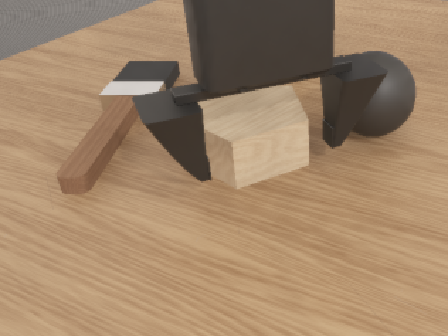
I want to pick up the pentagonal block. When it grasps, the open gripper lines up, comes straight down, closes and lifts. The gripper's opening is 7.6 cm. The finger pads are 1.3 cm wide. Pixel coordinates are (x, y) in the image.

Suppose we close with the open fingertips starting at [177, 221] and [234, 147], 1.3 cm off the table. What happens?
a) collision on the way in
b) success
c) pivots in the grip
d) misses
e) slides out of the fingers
a
